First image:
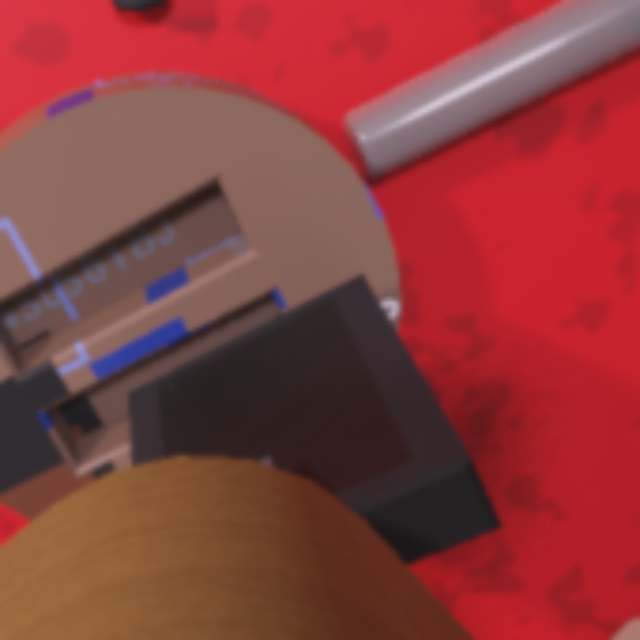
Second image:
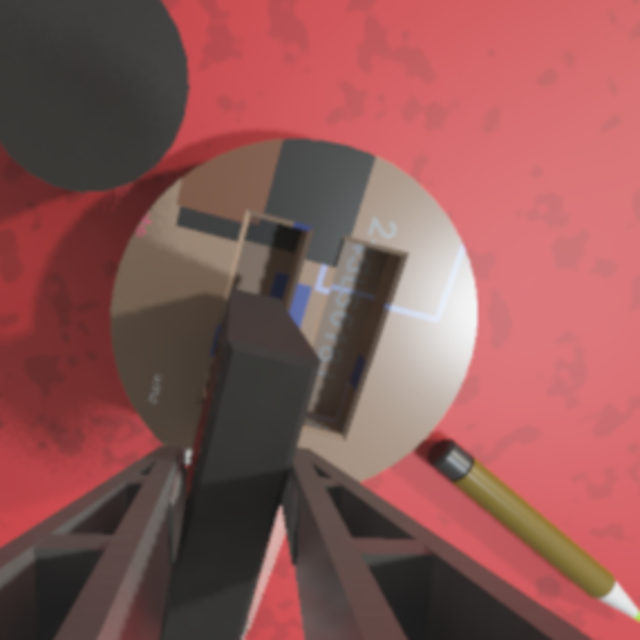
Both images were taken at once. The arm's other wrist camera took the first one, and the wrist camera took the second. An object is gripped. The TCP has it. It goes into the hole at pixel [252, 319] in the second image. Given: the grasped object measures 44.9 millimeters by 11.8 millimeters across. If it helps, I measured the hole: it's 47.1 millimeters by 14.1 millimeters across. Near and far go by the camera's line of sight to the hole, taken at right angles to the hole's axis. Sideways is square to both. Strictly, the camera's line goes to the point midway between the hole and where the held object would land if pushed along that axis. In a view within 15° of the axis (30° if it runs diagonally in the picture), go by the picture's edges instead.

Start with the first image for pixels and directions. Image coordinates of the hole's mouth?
(171, 386)
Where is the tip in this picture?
(254, 359)
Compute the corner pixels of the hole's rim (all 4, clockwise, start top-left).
(43, 413), (273, 294), (304, 357), (78, 470)
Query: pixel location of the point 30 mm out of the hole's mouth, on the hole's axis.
(189, 457)
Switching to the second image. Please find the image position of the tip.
(232, 382)
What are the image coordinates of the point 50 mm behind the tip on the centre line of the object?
(232, 459)
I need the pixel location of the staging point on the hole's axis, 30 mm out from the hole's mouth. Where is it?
(254, 348)
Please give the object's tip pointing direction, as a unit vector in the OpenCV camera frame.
[0.01, -0.24, 0.97]
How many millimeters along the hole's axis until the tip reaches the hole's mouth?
4.1 mm
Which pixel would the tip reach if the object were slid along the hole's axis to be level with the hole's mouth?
(233, 378)
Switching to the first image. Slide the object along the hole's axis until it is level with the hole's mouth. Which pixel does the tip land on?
(250, 351)
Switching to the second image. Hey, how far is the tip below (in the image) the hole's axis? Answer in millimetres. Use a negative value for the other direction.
14.8
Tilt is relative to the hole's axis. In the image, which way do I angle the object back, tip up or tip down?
Tip up
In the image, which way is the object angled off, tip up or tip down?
Tip down
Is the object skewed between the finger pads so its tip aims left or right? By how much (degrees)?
0 degrees
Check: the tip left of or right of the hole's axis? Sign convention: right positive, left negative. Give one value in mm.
-4.8
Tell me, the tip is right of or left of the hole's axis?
left
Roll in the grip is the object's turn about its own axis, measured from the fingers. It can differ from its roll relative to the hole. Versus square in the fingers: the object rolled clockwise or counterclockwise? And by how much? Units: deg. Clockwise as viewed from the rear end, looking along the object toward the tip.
clockwise, 13 degrees
